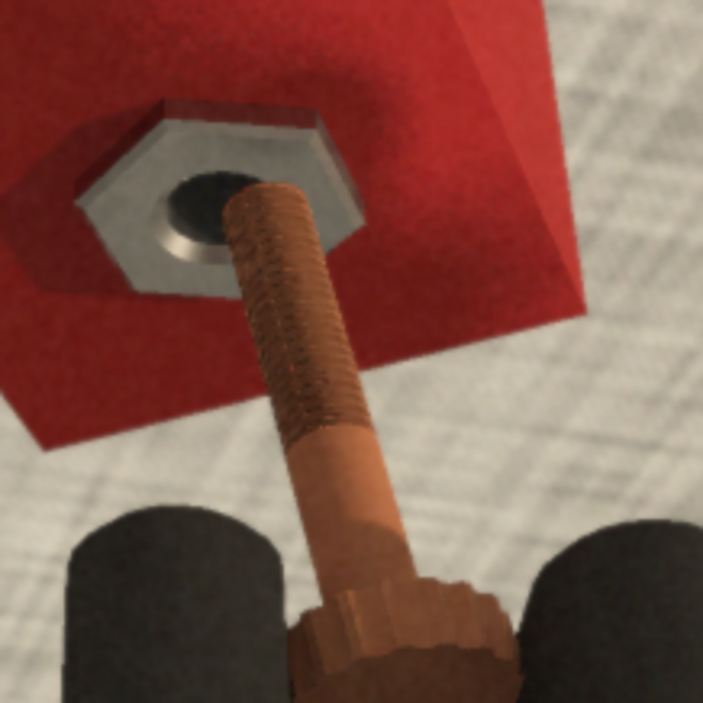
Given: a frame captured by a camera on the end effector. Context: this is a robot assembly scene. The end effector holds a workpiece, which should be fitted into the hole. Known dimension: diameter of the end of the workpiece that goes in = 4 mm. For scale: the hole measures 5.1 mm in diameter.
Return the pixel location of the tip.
(264, 209)
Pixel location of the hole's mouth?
(219, 219)
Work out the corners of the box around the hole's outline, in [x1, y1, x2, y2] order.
[164, 181, 274, 255]
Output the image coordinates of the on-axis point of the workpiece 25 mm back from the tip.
(392, 671)
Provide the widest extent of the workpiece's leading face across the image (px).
90 px
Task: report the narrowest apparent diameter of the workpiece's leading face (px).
58 px
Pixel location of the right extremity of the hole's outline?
(274, 216)
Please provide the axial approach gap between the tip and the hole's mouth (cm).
0.32 cm
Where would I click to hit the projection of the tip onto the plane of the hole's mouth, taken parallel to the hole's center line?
(261, 158)
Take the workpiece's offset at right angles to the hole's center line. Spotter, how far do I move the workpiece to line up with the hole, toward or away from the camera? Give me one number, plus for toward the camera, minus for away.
-4.0 mm
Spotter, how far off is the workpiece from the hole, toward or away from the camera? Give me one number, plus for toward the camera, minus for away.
+4.0 mm
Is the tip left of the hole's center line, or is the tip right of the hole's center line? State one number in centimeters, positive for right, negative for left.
0.20
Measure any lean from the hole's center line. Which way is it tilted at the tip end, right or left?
left
